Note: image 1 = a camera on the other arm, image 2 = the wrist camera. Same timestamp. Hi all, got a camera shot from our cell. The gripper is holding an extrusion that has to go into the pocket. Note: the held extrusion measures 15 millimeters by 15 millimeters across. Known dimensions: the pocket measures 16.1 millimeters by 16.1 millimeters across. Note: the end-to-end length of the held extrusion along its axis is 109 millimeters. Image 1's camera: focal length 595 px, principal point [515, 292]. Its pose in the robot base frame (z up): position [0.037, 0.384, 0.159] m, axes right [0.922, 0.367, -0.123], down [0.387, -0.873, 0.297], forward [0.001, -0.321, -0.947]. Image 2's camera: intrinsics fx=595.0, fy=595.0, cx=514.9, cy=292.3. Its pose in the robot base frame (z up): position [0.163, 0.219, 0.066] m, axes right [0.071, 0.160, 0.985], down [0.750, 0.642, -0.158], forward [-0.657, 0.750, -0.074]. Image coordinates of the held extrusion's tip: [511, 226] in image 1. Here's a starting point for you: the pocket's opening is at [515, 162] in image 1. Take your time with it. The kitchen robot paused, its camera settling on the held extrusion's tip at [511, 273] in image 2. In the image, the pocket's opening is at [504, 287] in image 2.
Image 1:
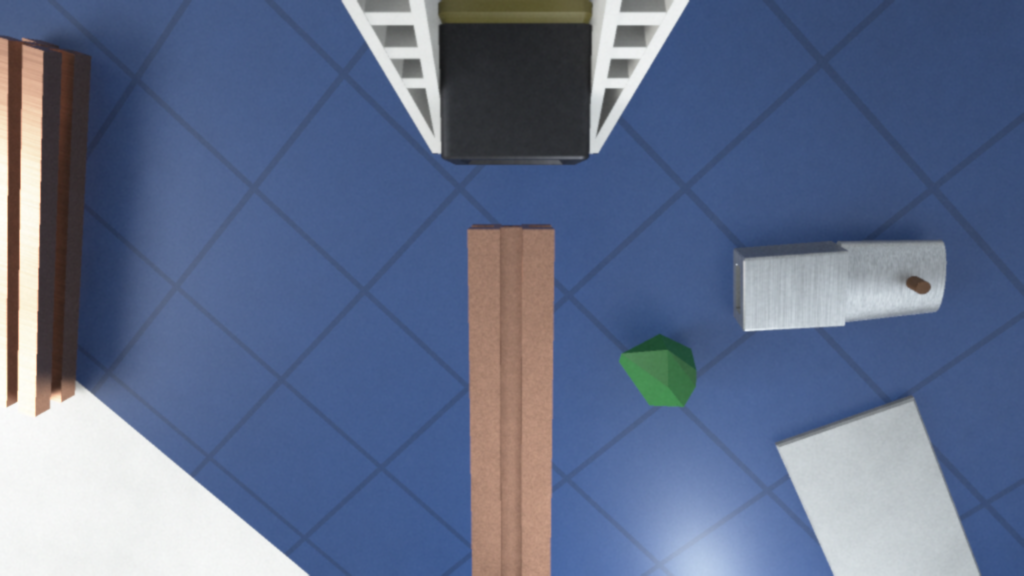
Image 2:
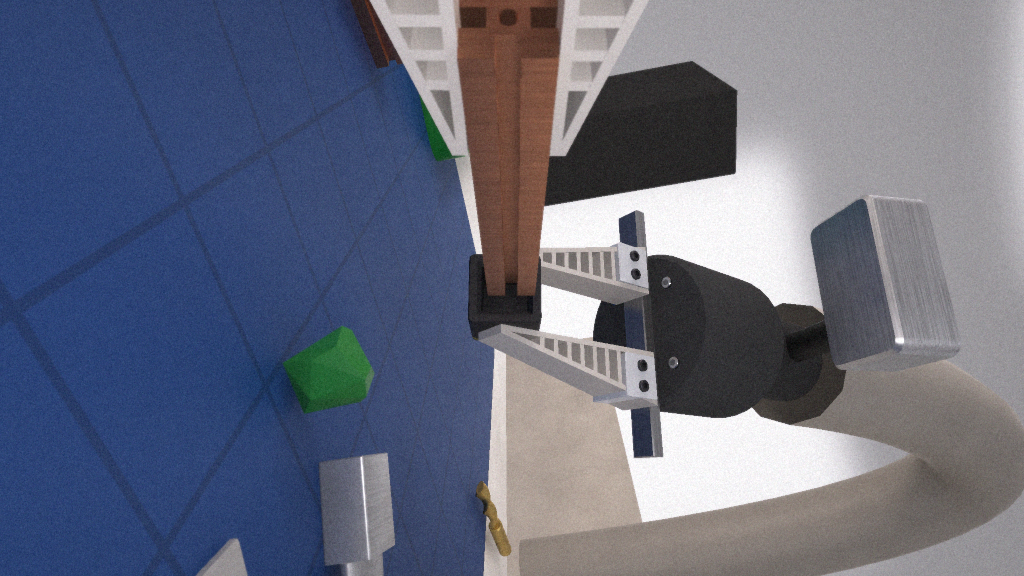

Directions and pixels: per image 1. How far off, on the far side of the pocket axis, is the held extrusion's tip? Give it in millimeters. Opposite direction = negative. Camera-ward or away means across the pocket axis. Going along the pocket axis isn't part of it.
-2

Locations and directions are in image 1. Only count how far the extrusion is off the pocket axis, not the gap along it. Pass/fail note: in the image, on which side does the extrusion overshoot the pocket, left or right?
Left

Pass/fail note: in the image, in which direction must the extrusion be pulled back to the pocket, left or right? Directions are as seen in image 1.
Right

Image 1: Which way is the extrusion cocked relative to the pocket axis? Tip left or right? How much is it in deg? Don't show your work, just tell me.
0°

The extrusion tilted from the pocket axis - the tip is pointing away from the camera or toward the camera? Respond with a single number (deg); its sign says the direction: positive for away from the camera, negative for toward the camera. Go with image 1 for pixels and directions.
0
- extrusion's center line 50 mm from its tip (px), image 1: [511, 478]
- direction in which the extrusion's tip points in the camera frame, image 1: [0.00, -0.98, -0.18]
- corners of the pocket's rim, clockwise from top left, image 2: [481, 265], [528, 265], [528, 310], [480, 310]
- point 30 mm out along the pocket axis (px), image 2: [504, 253]
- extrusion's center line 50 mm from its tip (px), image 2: [510, 200]
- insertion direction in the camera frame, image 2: [-0.01, 0.32, 0.95]
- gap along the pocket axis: 12 mm
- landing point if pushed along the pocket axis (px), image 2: [511, 285]
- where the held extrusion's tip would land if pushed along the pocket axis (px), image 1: [511, 161]

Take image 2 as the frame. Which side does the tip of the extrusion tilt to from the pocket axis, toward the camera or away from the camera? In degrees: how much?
0°
